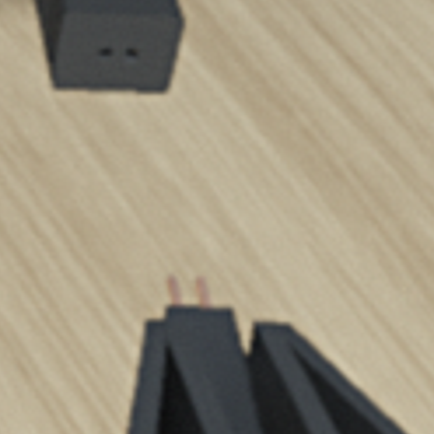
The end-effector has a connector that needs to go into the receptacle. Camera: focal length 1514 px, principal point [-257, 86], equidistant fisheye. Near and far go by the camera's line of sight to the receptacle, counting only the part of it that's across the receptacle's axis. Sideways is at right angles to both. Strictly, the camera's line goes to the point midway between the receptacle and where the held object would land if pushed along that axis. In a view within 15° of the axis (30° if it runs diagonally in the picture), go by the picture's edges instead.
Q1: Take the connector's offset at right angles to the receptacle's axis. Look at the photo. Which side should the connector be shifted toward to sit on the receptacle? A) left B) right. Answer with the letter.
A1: A
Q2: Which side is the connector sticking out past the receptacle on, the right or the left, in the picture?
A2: right
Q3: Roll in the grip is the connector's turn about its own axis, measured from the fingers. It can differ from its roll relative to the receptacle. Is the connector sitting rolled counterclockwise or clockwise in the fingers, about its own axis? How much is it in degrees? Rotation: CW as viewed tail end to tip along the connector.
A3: Hard to tell from this view: somewhere between 5° clockwise and 25° counterclockwise. A closer look or another angle would help.
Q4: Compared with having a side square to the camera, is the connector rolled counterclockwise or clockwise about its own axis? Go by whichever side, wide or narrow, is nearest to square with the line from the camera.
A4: clockwise
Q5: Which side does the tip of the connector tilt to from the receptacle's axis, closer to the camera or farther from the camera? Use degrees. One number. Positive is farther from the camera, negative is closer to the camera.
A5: 5
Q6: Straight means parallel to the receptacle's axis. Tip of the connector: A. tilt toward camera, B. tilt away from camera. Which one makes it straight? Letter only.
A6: A
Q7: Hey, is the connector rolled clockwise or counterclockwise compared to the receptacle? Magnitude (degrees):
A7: Unclear from this view: probably between 21° clockwise and 8° counterclockwise. I'd look again from closer, or from another side.
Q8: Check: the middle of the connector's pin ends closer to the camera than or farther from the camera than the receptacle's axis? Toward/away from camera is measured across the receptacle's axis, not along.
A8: farther
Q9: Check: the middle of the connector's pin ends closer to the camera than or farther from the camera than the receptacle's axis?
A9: farther
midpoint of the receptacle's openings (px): [118, 54]
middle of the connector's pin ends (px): [185, 279]
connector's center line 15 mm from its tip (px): [207, 368]
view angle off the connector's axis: 43°
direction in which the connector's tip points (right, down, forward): [0.06, -0.56, 0.83]
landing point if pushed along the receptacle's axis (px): [144, 118]
